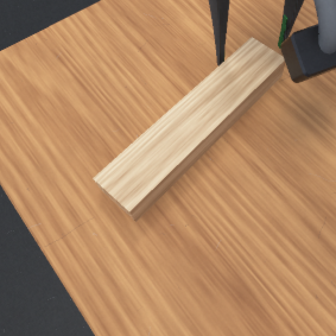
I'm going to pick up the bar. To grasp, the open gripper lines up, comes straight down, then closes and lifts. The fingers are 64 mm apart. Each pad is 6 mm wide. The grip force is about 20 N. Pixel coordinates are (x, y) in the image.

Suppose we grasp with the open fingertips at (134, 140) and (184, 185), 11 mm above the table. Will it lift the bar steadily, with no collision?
Yes
